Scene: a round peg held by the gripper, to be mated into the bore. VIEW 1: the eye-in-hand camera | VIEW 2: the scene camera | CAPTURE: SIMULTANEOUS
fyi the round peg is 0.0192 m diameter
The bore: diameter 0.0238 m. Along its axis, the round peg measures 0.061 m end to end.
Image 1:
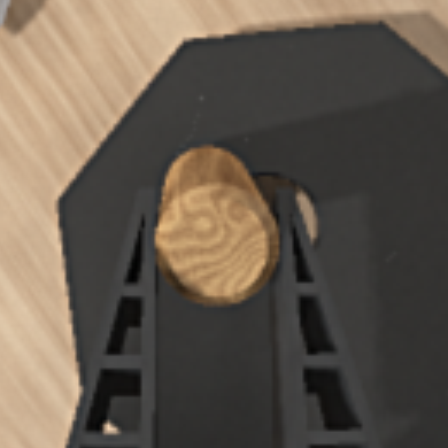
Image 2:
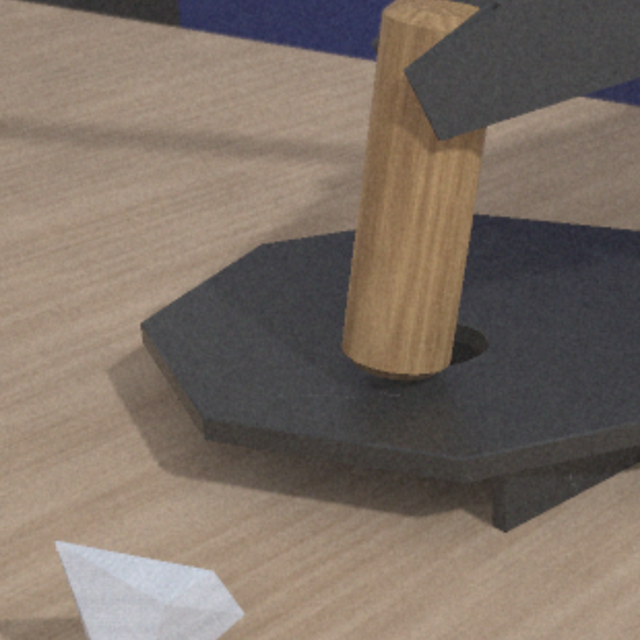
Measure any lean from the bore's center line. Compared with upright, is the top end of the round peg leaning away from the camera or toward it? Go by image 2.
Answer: away
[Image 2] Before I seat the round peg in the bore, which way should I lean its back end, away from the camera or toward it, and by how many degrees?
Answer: Toward the camera, by 2 degrees.
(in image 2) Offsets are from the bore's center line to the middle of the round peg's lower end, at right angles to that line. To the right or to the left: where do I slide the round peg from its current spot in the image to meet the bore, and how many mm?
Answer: To the right, 5 mm
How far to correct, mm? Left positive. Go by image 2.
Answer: -5 mm
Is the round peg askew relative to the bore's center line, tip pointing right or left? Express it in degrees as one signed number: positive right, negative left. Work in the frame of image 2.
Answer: -10
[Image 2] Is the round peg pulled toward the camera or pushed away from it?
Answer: pulled
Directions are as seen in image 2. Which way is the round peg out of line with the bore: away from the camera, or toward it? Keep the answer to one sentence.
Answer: It is out of line toward the camera.
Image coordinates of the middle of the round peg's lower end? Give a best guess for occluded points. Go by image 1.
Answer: [207, 188]
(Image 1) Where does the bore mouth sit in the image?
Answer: [268, 226]
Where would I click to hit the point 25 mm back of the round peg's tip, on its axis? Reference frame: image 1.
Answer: [210, 207]
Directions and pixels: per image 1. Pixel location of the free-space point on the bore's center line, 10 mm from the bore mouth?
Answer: [273, 227]
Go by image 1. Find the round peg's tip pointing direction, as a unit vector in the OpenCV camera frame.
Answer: [0.02, -0.22, 0.98]
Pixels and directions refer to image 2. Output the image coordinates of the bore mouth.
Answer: [423, 341]
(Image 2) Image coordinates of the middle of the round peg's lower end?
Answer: [394, 363]
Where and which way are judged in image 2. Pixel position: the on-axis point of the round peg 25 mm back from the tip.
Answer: [413, 225]
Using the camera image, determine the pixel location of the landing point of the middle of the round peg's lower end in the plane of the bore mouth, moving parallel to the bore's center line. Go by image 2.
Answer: [395, 377]
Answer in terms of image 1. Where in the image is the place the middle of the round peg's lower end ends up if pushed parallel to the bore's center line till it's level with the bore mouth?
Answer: [207, 188]
